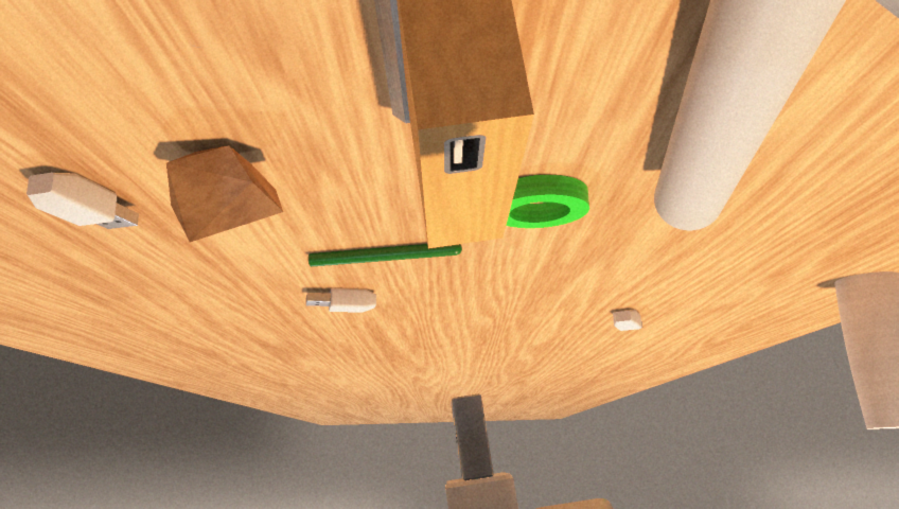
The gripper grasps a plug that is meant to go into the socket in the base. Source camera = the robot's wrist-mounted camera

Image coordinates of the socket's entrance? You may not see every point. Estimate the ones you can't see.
(464, 155)

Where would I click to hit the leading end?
(465, 398)

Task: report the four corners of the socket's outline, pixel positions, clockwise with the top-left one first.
(450, 141), (480, 137), (477, 167), (449, 171)

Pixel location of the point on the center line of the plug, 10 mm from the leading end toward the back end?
(475, 464)

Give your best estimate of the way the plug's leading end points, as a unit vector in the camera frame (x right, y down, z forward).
[-0.14, -0.95, 0.26]

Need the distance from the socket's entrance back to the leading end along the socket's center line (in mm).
40.4

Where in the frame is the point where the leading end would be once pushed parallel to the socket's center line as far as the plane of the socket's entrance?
(429, 163)

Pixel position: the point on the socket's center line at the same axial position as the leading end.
(503, 392)

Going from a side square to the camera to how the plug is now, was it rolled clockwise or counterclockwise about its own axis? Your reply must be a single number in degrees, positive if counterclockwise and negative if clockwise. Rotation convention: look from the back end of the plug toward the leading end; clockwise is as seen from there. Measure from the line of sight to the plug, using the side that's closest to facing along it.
-2.1

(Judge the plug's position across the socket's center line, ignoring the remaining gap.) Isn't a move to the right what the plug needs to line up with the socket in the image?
Yes

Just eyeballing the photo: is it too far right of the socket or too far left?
It's too far left.

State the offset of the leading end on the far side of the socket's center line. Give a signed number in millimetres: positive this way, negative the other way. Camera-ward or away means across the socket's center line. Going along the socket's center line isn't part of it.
1.1
